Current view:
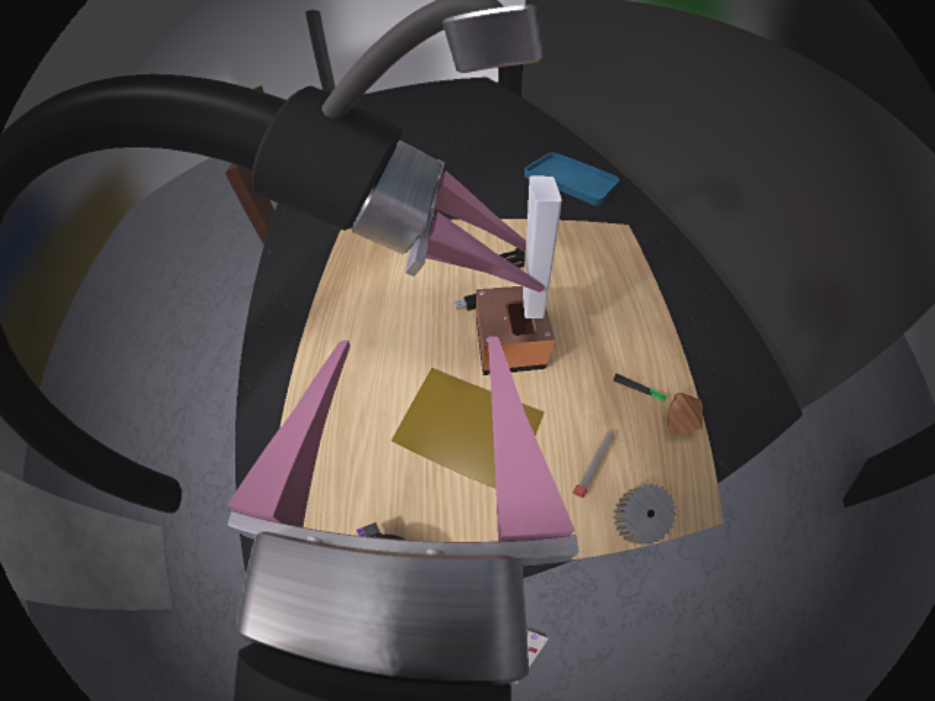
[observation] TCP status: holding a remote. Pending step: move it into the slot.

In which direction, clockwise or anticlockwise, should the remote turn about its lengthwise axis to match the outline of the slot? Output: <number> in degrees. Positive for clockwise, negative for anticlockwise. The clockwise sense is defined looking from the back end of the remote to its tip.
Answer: -7

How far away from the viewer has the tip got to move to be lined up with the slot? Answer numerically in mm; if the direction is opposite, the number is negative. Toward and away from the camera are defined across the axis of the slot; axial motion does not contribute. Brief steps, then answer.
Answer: Tip at (533, 303), slot at (520, 317)
Gap along the axis ≈ 17.8 mm
Pushed straight in, it lands at (530, 316)
Its miss has a component of 2.4 px away from the viewer
Scale that way ≈ 0.9 px/mm
Offset = 2.4 / 0.9 = 2.7 mm
Answer: -2.7

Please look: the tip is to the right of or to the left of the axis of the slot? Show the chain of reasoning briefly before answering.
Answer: Tip at (533, 303), slot at (520, 317)
Gap along the axis ≈ 17.8 mm
Pushed straight in, it lands at (530, 316)
Its miss has a component of 9.6 px to the right
Scale that way ≈ 1.13 px/mm
Offset = 9.6 / 1.13 = 8.5 mm
Answer: right

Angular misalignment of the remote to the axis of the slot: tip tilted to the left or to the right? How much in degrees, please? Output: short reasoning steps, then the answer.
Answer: Tip at (533, 303)
50 mm back along its center line: (538, 259)
If it were straight, that would be at (541, 260)
The difference has a component of 3.1 px to the left
At about 1.38 px/mm, that's 3.1 / 1.38 = 2.2 mm
Its back end leans asin(2.2 / 50) = 3° that way, so its tip points to the right
Answer: 3 degrees right

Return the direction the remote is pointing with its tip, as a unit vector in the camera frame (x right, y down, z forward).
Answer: [0.06, 0.53, 0.85]
